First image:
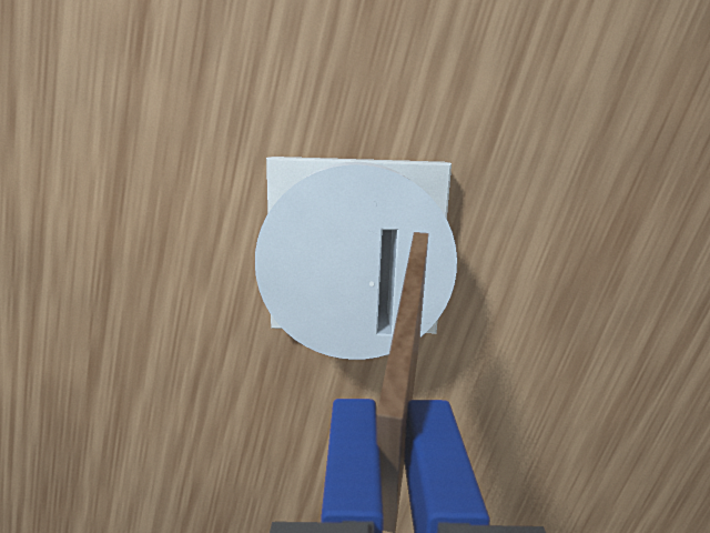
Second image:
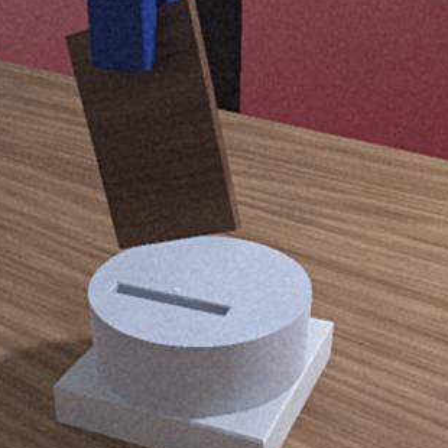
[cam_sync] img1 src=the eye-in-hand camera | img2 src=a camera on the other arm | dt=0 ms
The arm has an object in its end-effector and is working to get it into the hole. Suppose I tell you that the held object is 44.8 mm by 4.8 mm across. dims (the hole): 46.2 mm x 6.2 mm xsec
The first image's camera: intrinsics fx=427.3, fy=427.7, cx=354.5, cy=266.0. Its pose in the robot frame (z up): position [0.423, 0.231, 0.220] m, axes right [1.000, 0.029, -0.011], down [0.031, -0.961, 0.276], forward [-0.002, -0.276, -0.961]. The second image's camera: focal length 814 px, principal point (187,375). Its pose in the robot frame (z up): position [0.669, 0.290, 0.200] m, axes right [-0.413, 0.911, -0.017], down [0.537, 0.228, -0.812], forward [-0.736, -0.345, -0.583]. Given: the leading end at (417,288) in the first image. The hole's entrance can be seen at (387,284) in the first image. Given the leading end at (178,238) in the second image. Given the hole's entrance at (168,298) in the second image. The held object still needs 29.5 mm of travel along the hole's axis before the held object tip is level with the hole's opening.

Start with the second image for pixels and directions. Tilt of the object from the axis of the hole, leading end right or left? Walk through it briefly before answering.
Leading end at (178,238)
50 mm back along its center line: (142,85)
If it were straight, that would be at (174,87)
The difference has a component of 32.3 px left
At about 3.24 px/mm, that's 32.3 / 3.24 = 10.0 mm
Its tail end leans asin(10.0 / 50) = 12° that way, so its leading end points right
So: Right
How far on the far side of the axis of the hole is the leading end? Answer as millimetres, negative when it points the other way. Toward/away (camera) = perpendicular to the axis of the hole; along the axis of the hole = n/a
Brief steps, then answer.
The second image: leading end at (178,238), hole at (168,298)
The first image: leading end at (417,288), hole at (387,284)
Let g be the gap along the axis, d the offset away from the second image's camera, and s the offset to the right in the second image
s ≈ 4.1 mm
In the second image it looks 19.8 mm out along the axis: 0.86 g + 0.5 d = 19.8
In the first image it looks 10.1 mm across the axis (right is positive): -0.98 d - 0.22 s = 10.1
Solving: g = 29.6 mm, d = -11.2 mm
So: -11.2
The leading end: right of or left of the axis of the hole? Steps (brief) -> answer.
Leading end at (178,238), hole at (168,298)
Gap along the axis ≈ 29.5 mm
Pushed straight in, it lands at (180,314)
Its miss has a component of 11.3 px right
Scale that way ≈ 2.76 px/mm
Offset = 11.3 / 2.76 = 4.1 mm
So: Right
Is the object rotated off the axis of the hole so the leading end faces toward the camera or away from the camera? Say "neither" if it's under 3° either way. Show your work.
If it were straight, the object would be seen about 64° from end-on
It's seen about 82° from end-on
Its tail end leans 82 - 64 = 18° away from the camera, so its leading end points toward the camera
So: Toward
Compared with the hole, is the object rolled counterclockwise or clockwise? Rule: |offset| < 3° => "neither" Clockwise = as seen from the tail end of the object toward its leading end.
neither
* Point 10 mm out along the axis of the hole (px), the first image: (388,292)
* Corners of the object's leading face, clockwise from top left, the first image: (413,231), (428,232), (420,336), (407,334)
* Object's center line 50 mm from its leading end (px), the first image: (399,405)
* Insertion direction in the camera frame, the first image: [0.01, -0.28, 0.96]
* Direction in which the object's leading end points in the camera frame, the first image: [0.21, -0.55, 0.81]
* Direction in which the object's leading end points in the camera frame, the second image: [0.22, 0.93, 0.29]
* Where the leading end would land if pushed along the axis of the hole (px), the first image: (408,265)
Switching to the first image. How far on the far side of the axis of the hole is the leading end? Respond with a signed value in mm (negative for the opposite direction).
-5.5
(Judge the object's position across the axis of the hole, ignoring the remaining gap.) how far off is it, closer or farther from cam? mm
closer, 5.5 mm
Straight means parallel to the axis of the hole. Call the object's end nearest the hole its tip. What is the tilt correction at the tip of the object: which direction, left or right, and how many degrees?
Left, 16°
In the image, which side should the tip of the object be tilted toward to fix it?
Left
